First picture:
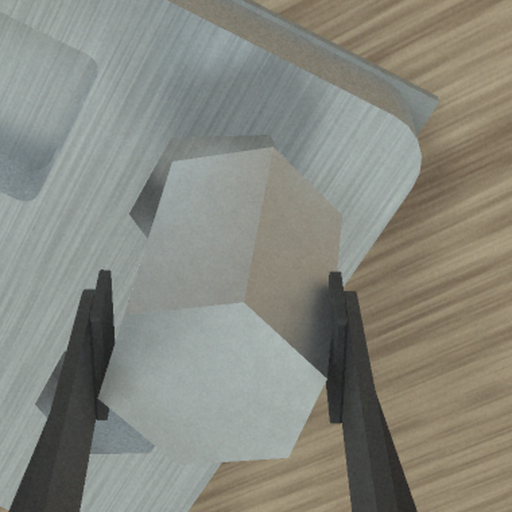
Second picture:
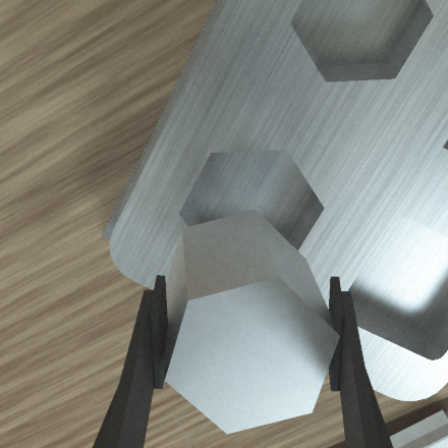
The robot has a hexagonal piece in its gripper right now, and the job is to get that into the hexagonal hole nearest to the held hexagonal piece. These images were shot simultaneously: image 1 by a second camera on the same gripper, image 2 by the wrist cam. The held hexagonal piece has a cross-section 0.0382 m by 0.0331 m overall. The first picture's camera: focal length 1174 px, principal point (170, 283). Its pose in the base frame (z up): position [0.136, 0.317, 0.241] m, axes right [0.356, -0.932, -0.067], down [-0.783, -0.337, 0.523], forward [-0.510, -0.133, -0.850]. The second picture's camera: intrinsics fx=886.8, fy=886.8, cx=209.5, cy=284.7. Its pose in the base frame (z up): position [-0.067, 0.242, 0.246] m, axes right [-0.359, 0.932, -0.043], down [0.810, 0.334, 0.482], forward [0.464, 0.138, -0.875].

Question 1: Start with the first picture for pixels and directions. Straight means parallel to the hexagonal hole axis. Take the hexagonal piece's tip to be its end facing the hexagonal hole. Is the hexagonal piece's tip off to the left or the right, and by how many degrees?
The right, 6°

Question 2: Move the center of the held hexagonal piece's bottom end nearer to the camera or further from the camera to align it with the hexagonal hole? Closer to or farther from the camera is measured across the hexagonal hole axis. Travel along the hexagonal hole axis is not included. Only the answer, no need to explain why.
further

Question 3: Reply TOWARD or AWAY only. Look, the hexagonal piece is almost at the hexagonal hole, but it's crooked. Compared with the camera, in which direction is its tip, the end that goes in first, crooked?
TOWARD

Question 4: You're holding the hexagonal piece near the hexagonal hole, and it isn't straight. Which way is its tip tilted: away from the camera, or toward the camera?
toward

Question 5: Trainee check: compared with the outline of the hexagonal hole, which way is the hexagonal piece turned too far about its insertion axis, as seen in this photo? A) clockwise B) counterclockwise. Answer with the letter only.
B

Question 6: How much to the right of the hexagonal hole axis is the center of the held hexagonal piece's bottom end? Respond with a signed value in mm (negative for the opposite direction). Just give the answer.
4

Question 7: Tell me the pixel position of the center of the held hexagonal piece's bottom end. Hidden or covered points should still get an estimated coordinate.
(242, 228)

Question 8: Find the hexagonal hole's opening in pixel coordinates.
(223, 211)

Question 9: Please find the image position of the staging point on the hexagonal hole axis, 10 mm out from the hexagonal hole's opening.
(221, 235)

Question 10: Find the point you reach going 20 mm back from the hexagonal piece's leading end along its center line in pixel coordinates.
(229, 292)

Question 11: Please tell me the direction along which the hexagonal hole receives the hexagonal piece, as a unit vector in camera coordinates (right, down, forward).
[0.07, -0.52, 0.85]

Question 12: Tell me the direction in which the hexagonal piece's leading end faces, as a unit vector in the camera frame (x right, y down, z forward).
[0.17, -0.61, 0.78]

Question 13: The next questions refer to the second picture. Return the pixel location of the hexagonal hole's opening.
(251, 211)

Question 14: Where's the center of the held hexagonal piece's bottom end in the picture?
(234, 277)

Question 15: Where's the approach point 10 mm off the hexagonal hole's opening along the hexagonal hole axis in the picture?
(251, 226)

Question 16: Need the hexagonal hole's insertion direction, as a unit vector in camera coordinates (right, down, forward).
[0.04, -0.48, 0.88]

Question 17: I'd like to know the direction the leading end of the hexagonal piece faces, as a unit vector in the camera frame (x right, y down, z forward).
[-0.06, -0.38, 0.92]

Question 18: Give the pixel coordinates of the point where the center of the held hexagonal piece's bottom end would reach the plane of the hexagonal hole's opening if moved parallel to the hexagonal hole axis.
(235, 239)

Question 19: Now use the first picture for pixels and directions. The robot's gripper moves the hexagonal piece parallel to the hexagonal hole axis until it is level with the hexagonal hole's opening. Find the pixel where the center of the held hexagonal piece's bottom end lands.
(244, 175)

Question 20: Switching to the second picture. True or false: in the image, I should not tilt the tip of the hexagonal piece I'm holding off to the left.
True

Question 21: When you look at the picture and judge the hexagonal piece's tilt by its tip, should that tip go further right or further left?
The tip should go further right.

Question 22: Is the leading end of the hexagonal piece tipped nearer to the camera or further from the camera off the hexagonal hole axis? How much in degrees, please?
further, 6°

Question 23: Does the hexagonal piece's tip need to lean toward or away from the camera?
It needs to lean toward the camera.
